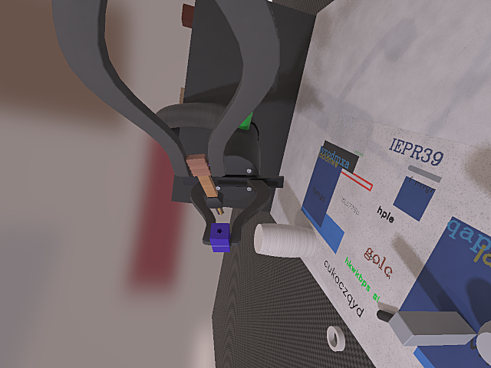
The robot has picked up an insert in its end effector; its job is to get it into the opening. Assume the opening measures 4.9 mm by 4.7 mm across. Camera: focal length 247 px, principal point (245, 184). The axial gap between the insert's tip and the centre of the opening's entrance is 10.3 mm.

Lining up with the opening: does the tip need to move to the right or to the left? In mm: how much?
3.3 mm left
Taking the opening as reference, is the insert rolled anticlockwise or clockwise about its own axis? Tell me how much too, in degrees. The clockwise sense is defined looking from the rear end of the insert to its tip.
Unclear from this view: somewhere between 20° clockwise and 22° anticlockwise. I'd look again from closer, or from another side.
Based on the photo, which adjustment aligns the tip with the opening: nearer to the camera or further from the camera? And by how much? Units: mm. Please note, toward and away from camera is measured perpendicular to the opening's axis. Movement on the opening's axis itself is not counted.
7.8 mm nearer
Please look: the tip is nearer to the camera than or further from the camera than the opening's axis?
Further
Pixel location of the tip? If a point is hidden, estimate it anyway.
(221, 213)
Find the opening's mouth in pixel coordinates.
(219, 230)
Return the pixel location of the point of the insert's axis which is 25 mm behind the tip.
(211, 191)
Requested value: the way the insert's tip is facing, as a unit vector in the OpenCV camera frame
[0.17, 0.63, 0.76]
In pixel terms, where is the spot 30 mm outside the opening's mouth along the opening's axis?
(215, 207)
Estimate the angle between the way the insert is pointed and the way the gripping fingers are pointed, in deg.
9
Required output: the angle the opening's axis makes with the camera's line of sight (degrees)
29
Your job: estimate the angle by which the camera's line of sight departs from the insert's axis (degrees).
36
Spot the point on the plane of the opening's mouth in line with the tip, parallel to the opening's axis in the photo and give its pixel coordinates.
(222, 220)
